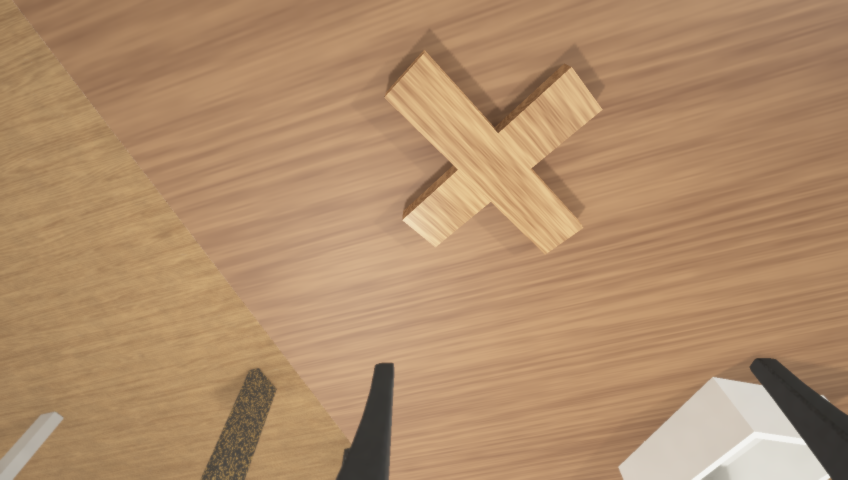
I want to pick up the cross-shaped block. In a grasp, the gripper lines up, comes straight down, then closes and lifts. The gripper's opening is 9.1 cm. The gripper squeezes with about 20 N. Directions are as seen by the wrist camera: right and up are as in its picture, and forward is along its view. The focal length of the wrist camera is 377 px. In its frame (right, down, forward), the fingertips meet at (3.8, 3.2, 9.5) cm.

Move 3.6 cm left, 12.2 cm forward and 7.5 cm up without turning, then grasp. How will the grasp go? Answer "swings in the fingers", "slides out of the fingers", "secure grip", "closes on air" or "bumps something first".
bumps something first

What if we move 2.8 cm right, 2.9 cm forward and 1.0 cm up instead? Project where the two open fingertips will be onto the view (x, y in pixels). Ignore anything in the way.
(486, 306) and (759, 303)

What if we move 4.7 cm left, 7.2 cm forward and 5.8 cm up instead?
(300, 181) and (504, 179)

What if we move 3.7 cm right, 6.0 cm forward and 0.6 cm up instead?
(496, 303) and (716, 301)

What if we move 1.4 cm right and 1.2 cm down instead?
(450, 416) and (807, 411)

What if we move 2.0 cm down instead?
(394, 445) and (751, 439)

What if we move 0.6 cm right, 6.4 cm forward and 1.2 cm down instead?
(421, 343) and (635, 341)

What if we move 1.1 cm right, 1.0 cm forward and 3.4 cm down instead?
(437, 477) and (761, 472)

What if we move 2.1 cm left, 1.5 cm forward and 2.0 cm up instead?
(326, 280) and (636, 277)
